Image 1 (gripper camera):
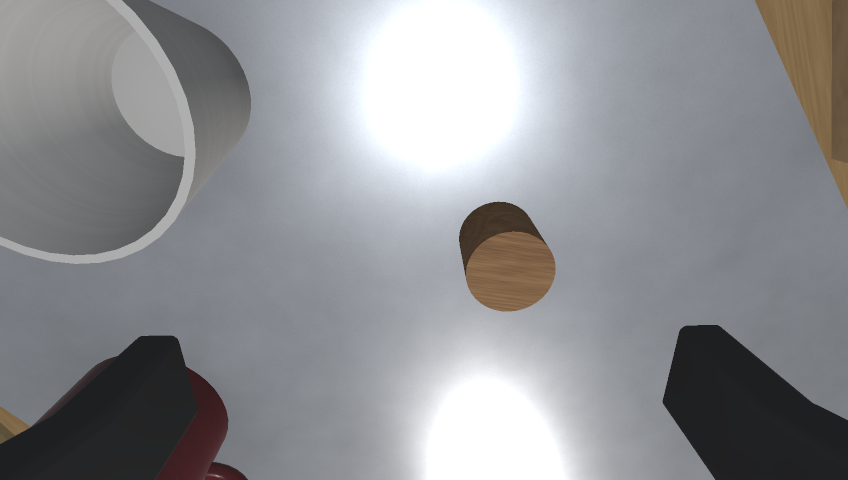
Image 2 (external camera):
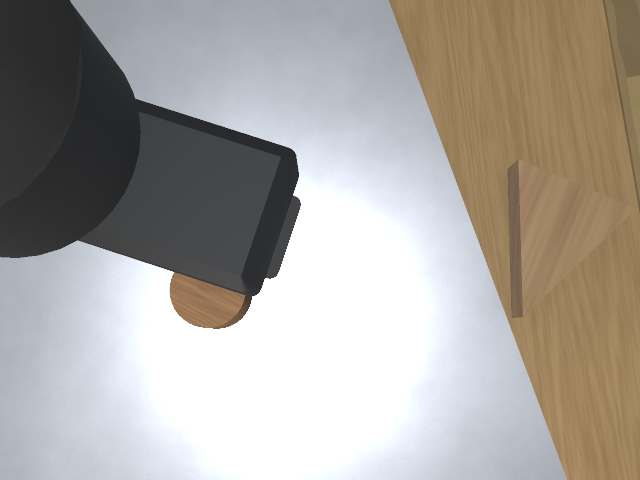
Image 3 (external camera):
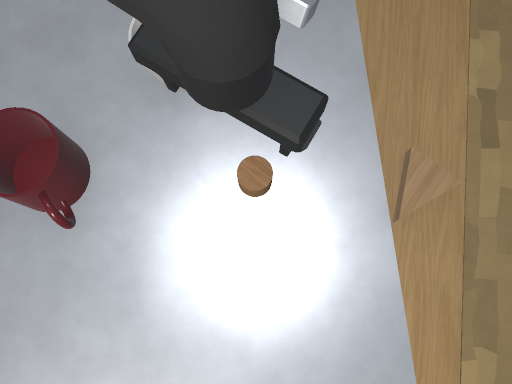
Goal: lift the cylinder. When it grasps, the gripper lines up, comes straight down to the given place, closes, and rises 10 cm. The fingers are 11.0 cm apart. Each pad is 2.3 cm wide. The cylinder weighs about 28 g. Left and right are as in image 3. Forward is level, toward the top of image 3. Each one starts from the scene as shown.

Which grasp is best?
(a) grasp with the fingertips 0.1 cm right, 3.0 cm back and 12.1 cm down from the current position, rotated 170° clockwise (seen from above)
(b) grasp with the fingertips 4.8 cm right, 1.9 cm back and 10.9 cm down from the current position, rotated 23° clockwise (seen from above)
(a)

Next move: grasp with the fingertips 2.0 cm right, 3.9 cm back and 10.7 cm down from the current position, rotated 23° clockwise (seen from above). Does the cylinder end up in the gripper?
Yes.

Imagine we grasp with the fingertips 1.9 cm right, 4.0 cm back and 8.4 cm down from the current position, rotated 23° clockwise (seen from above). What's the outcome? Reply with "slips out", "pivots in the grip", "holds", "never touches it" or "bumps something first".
never touches it

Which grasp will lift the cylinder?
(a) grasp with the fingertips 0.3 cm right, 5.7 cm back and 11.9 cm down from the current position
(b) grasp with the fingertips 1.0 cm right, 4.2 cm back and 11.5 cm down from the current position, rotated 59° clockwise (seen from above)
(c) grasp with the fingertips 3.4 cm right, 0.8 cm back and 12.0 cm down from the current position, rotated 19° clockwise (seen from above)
(b)

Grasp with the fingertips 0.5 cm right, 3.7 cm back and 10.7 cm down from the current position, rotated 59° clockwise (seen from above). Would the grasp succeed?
Yes.
